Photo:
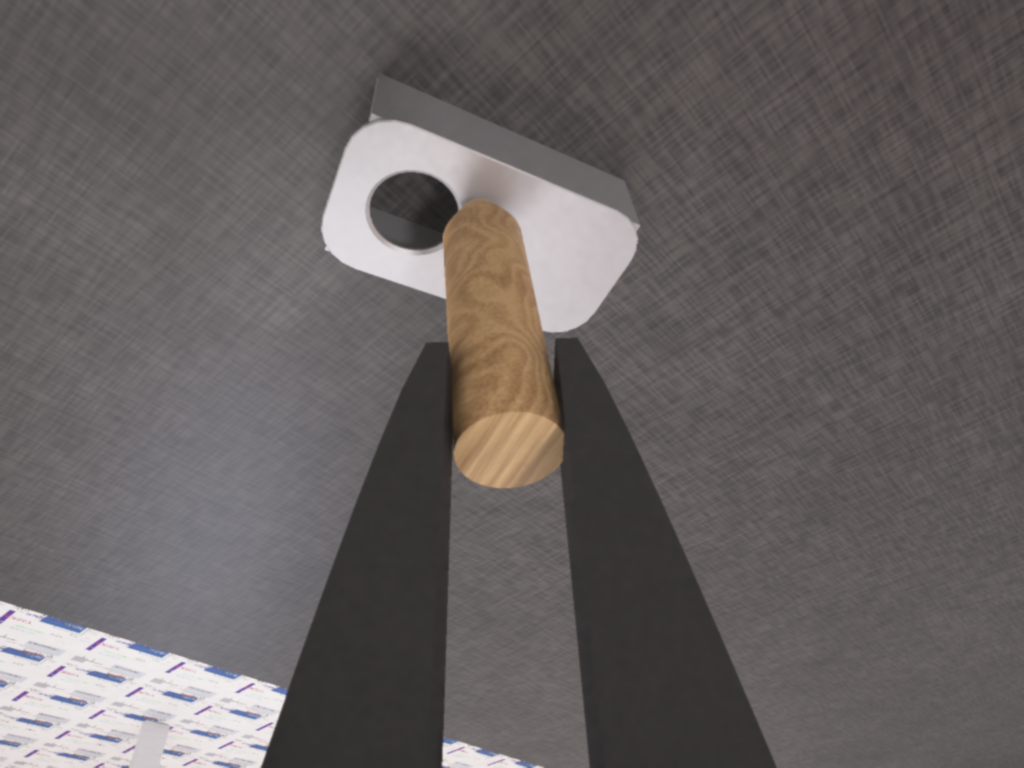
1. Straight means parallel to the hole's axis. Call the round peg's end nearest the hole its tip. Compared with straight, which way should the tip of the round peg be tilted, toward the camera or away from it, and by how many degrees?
Toward the camera, 2°
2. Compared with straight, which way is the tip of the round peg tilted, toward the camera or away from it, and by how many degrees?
Away from the camera, 2°
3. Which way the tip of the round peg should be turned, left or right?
It should be turned to the right.
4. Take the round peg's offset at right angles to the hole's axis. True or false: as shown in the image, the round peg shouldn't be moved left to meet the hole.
False
